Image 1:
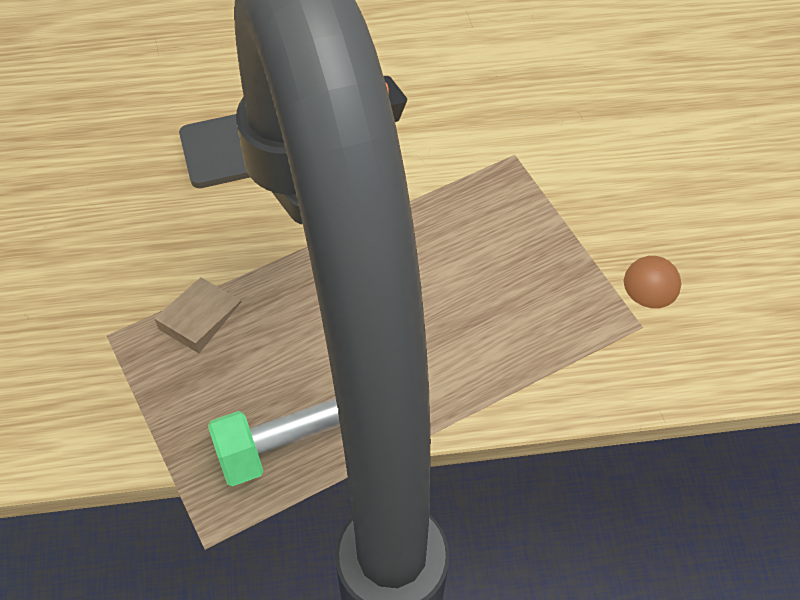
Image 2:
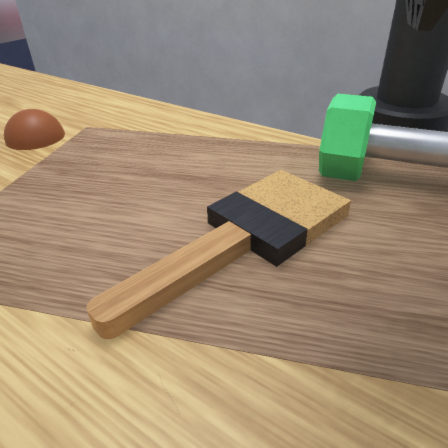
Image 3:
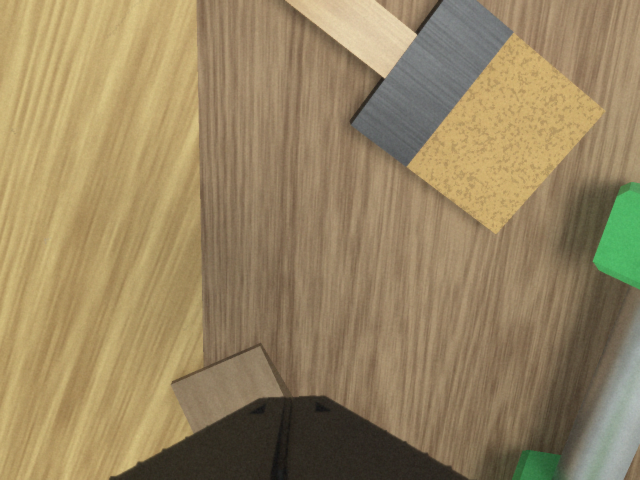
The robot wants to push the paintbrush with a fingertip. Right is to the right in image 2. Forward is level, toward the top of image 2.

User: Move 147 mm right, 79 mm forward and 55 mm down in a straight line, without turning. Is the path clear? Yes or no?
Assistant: Yes
